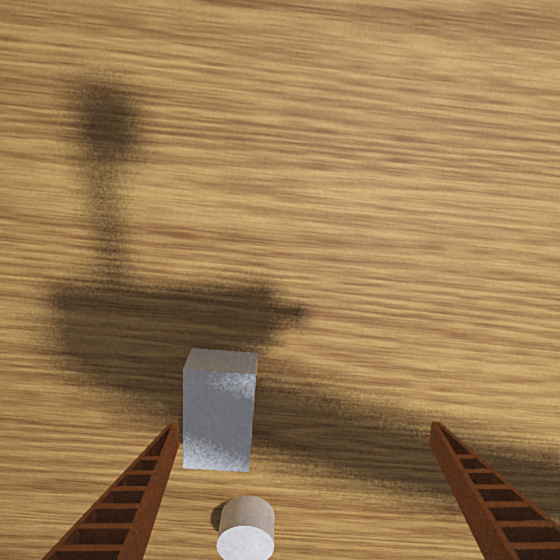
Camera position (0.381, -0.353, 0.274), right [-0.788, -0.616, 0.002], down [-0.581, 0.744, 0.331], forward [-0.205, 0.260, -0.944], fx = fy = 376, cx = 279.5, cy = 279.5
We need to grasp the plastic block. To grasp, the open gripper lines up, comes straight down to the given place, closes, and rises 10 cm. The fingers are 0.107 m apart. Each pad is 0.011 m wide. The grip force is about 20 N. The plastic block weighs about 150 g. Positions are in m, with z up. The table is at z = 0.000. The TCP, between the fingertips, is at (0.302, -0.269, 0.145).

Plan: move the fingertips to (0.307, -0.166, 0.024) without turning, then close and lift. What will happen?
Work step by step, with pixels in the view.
Open fingertips: (140, 404) and (274, 403)
Their height above the table: 0.024 m
Way in: clear.
The fingers overlap it by 0.007 m from their tips.
Width at the pads: 0.054 m
Once gripped, the pads press on it head-on.
Weight: about 150 g
Center of mass: (220, 410), 0.013 m horizontally from the middle of where it's gripped
The pads can hold that.
Answer: It's held firmly, and lifts cleanly.

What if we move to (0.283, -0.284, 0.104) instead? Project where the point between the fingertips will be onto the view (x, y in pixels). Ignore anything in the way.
(344, 377)

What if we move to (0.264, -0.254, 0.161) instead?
(353, 529)

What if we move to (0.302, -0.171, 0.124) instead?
(188, 519)

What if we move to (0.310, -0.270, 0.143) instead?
(290, 419)
